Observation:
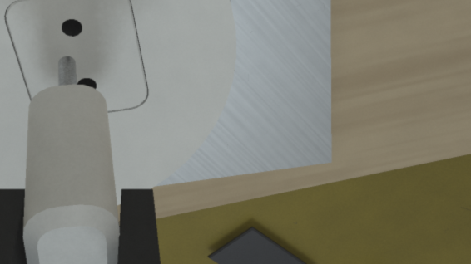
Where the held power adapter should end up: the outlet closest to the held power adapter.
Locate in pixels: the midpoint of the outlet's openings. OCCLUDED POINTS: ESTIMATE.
[79, 57]

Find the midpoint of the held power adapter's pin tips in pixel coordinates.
[69, 91]

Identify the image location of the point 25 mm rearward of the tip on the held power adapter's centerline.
[71, 160]

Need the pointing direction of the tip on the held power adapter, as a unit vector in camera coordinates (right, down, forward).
[-0.12, -0.55, 0.83]

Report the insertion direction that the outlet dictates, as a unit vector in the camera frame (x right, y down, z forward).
[-0.04, -0.55, 0.83]

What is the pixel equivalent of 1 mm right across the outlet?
3.9

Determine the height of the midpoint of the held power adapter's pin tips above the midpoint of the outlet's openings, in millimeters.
6 mm

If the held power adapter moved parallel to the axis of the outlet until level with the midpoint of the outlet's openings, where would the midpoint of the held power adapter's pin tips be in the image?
[70, 76]

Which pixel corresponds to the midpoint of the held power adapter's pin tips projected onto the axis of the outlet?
[78, 71]

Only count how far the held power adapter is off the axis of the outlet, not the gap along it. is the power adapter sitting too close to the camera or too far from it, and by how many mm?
too far from the camera, 7 mm

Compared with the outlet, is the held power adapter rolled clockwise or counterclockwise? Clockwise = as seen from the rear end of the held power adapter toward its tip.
Clockwise

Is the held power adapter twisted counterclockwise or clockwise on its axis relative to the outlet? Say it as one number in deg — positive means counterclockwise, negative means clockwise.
-8

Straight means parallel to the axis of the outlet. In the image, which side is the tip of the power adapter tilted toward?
Left

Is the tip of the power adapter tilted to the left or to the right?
The tip is tilted to the left.

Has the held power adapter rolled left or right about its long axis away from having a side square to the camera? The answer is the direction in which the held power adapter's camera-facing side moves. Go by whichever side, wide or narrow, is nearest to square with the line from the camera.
Left
